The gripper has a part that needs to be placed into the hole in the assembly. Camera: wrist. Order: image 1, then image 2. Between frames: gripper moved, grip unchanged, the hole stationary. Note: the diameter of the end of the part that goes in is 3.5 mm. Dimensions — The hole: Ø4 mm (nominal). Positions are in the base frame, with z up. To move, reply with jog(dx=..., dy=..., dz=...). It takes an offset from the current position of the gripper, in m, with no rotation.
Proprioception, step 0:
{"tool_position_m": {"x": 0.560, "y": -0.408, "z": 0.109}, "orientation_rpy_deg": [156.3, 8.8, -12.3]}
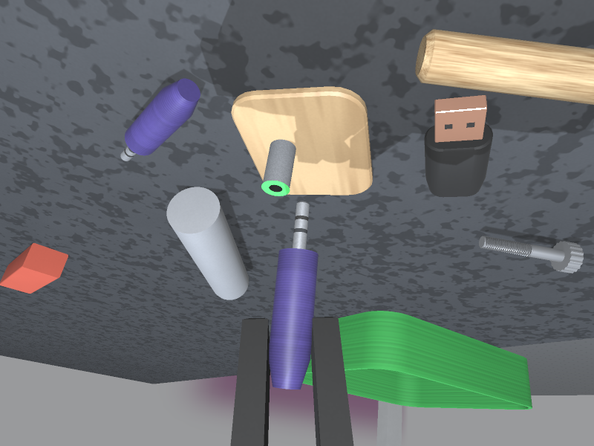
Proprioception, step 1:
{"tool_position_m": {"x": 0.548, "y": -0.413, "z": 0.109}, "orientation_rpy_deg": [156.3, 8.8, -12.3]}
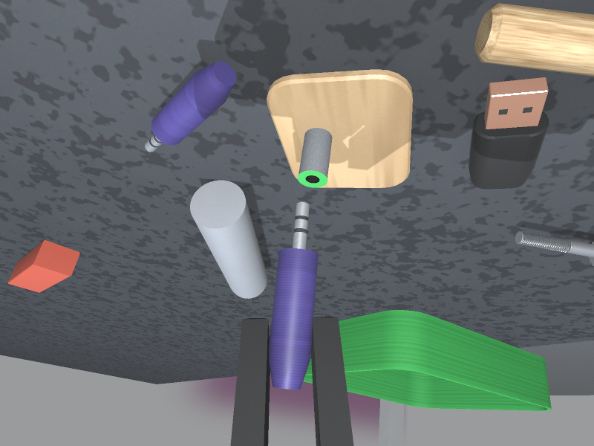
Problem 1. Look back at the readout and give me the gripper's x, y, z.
{"x": 0.548, "y": -0.413, "z": 0.109}

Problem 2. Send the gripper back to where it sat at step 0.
jog(dx=0.012, dy=0.005, dz=0.000)

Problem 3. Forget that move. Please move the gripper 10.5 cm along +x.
jog(dx=0.105, dy=0.000, dz=0.000)

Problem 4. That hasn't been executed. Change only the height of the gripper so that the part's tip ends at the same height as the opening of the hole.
jog(dx=0.000, dy=0.000, dz=-0.008)
